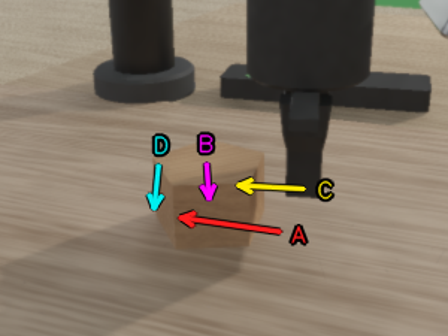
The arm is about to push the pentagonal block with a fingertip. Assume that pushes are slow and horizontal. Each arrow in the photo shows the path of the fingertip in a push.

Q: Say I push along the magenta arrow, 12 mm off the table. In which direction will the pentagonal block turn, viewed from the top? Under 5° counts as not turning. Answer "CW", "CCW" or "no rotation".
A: no rotation
